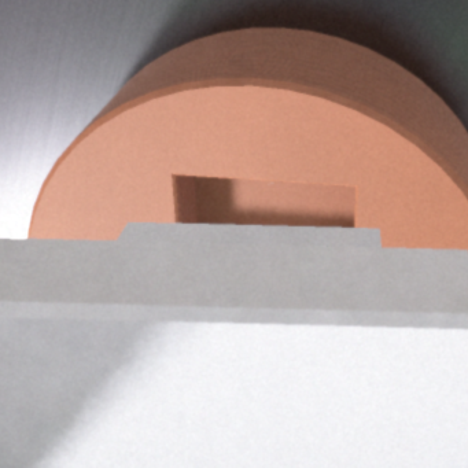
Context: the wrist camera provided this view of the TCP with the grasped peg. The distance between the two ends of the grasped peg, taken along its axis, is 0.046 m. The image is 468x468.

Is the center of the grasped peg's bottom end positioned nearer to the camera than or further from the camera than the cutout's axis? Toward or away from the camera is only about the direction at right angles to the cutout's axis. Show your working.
Leading end at [255, 304], cutout at [265, 238]
Gap along the axis ≈ 40.5 mm
Pushed straight in, it lands at [294, 174]
Its miss has a component of 70.0 px nearer to the camera
Scale that way ≈ 3.96 px/mm
Offset = 70.0 / 3.96 = 17.7 mm
Final answer: Nearer

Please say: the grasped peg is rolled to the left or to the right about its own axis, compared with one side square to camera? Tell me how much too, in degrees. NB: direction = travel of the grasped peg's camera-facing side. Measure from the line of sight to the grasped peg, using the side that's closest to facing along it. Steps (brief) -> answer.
Across its leading end, its midline runs from [141, 301] to [368, 307]
Square to the camera, that would run from [143, 281] to [365, 327]
So it's rolled about 11° to the left
Final answer: 11° left

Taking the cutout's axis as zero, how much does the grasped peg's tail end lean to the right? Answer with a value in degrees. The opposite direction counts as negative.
2

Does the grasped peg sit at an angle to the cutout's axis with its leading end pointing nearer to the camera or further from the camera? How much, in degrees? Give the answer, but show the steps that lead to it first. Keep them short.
If it were straight, the grasped peg would be seen about 41° from end-on
It's seen about 32° from end-on
Its tail end leans 41 - 32 = 9° nearer to the camera, so its leading end points further from the camera
Final answer: 9° further

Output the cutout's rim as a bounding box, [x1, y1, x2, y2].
[174, 176, 355, 299]

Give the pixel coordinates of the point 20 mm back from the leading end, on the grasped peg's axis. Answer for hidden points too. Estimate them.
[236, 387]

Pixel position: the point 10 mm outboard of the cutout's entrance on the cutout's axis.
[256, 267]

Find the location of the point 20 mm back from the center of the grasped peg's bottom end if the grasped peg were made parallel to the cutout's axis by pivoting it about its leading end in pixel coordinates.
[224, 405]

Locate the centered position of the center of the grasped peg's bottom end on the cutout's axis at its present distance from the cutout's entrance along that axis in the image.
[219, 381]
